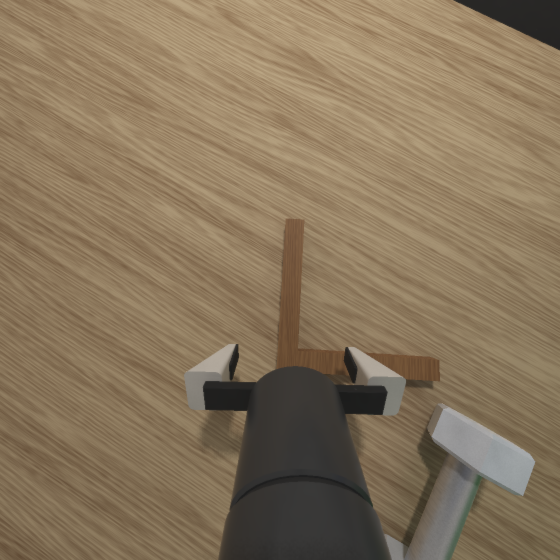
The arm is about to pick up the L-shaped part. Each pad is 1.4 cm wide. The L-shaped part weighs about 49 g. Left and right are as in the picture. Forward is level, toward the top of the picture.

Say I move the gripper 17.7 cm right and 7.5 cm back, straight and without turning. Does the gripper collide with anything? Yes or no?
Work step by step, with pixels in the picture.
Path of the gripper's tip: (291, 352) to (511, 448)
Height above the table: 4.3 cm to 4.3 cm
After 10.0 cm, a finger hits the dumbbell at (492, 438).
Answer: Yes

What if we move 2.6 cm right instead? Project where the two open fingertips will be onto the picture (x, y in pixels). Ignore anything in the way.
(269, 350) and (375, 353)

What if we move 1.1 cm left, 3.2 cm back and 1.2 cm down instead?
(228, 385) and (329, 388)

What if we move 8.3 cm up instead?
(204, 387) and (396, 392)

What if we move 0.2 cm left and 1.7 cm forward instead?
(237, 330) and (341, 333)

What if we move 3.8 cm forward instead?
(239, 306) and (342, 308)
